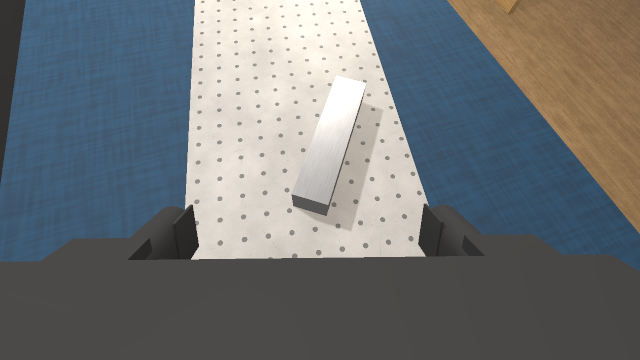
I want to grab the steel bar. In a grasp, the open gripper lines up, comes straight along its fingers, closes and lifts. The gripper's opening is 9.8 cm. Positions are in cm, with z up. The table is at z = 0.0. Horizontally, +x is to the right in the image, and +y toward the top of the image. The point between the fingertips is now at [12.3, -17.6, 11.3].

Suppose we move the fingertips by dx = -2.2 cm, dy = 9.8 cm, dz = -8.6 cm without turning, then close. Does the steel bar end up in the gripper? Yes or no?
No

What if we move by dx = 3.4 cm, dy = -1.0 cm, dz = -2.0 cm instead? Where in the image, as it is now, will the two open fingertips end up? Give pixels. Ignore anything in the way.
[278, 258] and [478, 256]

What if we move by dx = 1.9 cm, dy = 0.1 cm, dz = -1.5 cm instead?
[247, 232] and [447, 230]

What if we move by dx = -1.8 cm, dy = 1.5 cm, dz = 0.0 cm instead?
[162, 192] and [377, 191]

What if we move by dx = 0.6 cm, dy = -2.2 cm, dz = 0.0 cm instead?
[202, 278] and [444, 275]
